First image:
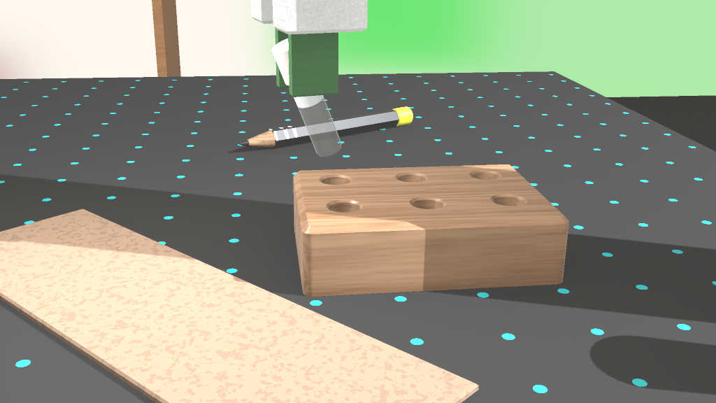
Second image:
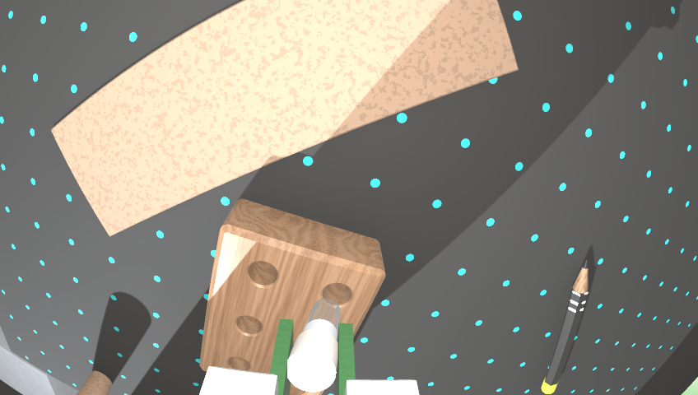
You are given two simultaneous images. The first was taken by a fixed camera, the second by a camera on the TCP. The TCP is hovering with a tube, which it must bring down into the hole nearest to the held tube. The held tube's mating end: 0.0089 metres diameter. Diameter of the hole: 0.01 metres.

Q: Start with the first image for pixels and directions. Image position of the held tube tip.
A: (329, 150)
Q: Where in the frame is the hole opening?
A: (335, 179)
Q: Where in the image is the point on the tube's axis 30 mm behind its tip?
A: (298, 69)
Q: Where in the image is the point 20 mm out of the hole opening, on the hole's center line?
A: (335, 122)
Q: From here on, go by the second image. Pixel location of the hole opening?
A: (336, 295)
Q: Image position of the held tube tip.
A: (326, 310)
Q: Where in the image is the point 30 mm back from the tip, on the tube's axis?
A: (315, 353)
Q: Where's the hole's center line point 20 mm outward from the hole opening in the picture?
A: (336, 337)
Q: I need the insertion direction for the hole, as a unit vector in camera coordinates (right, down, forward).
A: [-0.01, -0.40, 0.92]
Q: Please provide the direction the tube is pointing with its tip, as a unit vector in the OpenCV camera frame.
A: [0.05, -0.02, 1.00]
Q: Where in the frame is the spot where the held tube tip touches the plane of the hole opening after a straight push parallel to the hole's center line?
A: (327, 287)
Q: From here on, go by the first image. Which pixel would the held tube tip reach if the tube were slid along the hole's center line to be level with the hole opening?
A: (329, 183)
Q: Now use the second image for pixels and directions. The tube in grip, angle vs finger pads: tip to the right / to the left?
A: Right
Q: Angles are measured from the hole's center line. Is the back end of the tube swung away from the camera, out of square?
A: No
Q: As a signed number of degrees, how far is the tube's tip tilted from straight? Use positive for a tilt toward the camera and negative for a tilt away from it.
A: -22°
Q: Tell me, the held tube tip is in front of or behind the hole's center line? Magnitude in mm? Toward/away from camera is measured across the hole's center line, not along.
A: In front, 3.6 mm
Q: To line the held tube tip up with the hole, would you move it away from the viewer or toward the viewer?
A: Away
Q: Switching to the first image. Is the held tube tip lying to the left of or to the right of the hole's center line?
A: Left
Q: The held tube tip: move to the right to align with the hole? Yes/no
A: Yes
